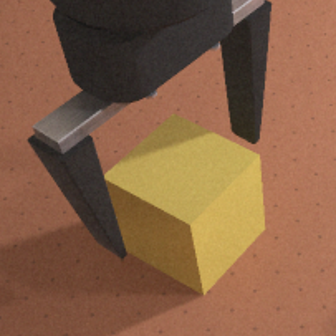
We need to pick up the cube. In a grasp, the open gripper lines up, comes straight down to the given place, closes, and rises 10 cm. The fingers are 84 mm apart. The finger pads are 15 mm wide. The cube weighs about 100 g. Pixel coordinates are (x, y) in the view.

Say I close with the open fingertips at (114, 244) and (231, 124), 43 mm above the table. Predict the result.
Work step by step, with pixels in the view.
Way in: clear.
The fingers overlap it by 6 mm from their tips.
Width at the pads: 48 mm
Once gripped, the pads press on it head-on.
Weight: about 100 g
Center of mass: (188, 204), 1 mm horizontally from the middle of where it's gripped
The pads can hold that.
Answer: It's held firmly, and lifts cleanly.
